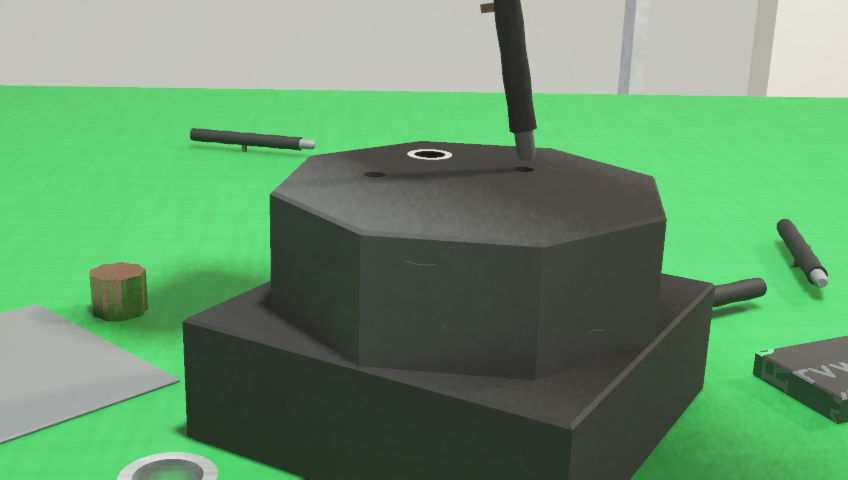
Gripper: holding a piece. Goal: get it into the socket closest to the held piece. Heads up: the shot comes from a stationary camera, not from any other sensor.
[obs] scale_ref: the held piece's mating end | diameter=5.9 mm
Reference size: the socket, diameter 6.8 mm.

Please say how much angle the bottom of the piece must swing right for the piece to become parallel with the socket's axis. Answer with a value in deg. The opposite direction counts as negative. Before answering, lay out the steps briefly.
Bottom at (527, 159)
30 mm back along its center line: (514, 62)
If it were straight, that would be at (532, 61)
The difference has a component of 18.2 px left
At about 3.34 px/mm, that's 18.2 / 3.34 = 5.4 mm
Its rear end leans asin(5.4 / 30) = 10° that way, so its bottom points right
=> -10

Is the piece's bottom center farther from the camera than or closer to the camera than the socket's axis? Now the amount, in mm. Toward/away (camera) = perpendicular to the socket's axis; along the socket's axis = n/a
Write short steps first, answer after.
Bottom at (527, 159), socket at (523, 169)
Gap along the axis ≈ 3.1 mm
Pushed straight in, it lands at (526, 168)
Its miss has a component of 0.5 px farther from the camera
Scale that way ≈ 0.76 px/mm
Offset = 0.5 / 0.76 = 0.7 mm
=> farther, 0.7 mm
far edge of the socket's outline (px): (523, 166)
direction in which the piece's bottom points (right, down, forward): [0.15, 0.95, 0.28]
